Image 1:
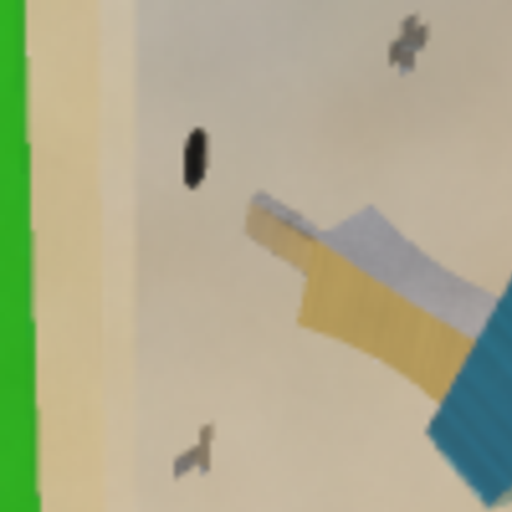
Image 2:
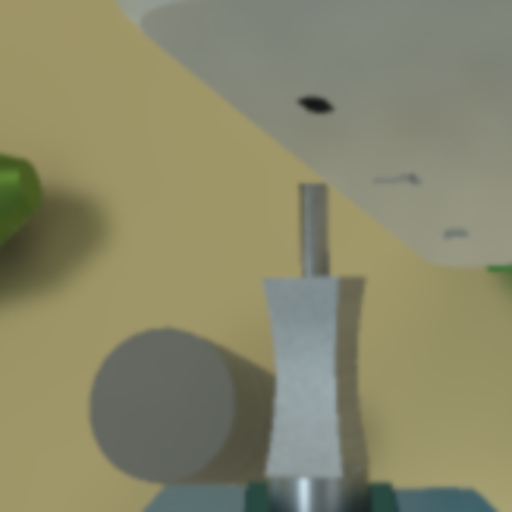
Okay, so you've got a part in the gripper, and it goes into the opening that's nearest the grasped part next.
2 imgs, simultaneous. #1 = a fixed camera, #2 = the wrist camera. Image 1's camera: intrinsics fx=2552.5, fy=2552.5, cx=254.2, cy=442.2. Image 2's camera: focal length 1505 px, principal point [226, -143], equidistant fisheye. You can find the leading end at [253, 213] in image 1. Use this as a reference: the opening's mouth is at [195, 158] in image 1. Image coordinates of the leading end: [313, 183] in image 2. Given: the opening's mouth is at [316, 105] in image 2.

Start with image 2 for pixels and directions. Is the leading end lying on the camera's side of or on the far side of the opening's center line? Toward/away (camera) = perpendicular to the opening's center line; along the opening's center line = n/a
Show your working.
Image 2: leading end at [313, 183], opening at [316, 105]
Image 1: leading end at [253, 213], opening at [195, 158]
Let g be the gap along the axis, d the offset away from image 2's camera, and s the offset to the right in image 2
s ≈ -0.2 mm
In image 2 it looks 6.9 mm out along the axis: 0.96 g + 0.29 d = 6.9
In image 1 it looks 2.3 mm across the axis (down is positive): 0.96 d - 0.27 s = 2.3
Solving: g = 6.5 mm, d = 2.3 mm
=> Far side

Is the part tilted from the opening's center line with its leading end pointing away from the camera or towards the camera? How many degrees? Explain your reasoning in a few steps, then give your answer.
If it were straight, the part would be seen about 76° from end-on
It's seen about 86° from end-on
Its rear end leans 86 - 76 = 10° away from the camera, so its leading end points towards the camera
=> Towards, 10 degrees

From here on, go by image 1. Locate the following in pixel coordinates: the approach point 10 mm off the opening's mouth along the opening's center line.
[296, 197]

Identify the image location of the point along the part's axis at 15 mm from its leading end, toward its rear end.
[403, 308]

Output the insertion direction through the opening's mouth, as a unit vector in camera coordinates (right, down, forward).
[-0.78, -0.36, 0.51]

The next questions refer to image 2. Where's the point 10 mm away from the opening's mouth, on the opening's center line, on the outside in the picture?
[315, 216]

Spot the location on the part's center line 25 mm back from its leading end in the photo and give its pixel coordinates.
[318, 467]

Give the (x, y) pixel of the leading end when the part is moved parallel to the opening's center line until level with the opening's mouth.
[314, 112]

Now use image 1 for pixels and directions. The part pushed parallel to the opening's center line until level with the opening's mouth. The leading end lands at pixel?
[188, 187]
